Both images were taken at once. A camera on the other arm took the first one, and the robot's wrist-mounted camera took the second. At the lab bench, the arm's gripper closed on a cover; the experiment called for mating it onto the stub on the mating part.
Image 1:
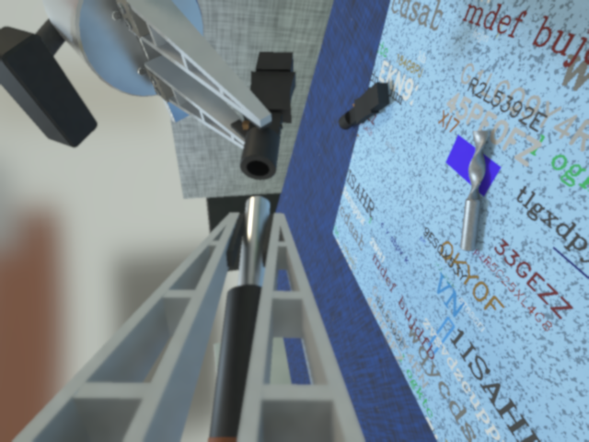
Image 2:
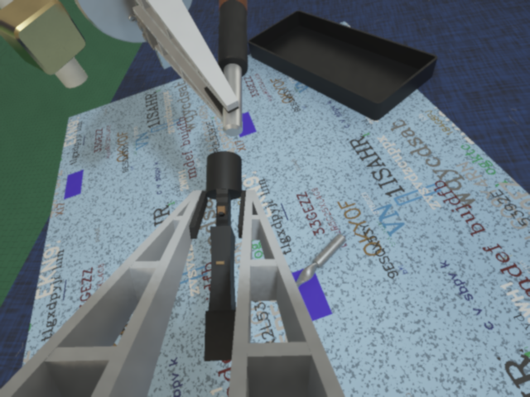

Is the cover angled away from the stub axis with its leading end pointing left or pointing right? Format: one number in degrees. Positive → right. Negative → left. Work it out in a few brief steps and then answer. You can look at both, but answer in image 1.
Leading end at (257, 168)
50 mm back along its center line: (270, 96)
If it were straight, that would be at (264, 96)
The difference has a component of 6.0 px right
At about 1.94 px/mm, that's 6.0 / 1.94 = 3.1 mm
Its back end leans asin(3.1 / 50) = 4° that way, so its leading end points left
=> -4
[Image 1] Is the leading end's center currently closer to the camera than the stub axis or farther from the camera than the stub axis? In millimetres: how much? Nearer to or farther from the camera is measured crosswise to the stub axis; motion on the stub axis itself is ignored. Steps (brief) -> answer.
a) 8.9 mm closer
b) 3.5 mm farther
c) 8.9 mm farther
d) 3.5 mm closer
Image 1: leading end at (257, 168), stub at (258, 201)
Image 2: leading end at (224, 158), stub at (232, 132)
Let g be the gap along the axis, d the offset away from image 1's camera, and s the offset to the right in image 1
s ≈ -1.4 mm
In image 1 it looks 14.1 mm out along the axis: 0.8 g - 0.59 d = 14.1
In image 2 it looks -3.8 mm across the axis (right is positive): 0.97 d + 0.26 s = -3.8
Solving: g = 15.0 mm, d = -3.5 mm
=> d
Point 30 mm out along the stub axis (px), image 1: (262, 149)
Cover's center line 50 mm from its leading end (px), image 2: (223, 268)
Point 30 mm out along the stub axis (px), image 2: (232, 188)
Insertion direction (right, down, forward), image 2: [-0.04, -0.93, 0.38]
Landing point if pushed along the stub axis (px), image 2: (224, 131)
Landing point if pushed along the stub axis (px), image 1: (255, 195)
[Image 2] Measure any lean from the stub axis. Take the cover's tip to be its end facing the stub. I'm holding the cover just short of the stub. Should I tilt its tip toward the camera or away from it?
Away from the camera.
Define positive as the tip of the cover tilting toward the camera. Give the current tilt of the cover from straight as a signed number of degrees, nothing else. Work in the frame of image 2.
4
